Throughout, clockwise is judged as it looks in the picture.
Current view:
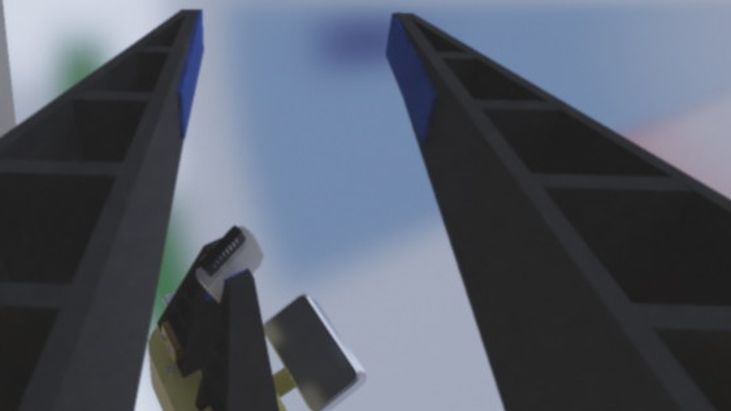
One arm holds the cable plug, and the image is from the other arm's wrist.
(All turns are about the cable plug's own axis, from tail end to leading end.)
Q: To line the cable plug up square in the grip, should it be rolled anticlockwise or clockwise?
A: Clockwise
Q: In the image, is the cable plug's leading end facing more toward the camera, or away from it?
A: Toward
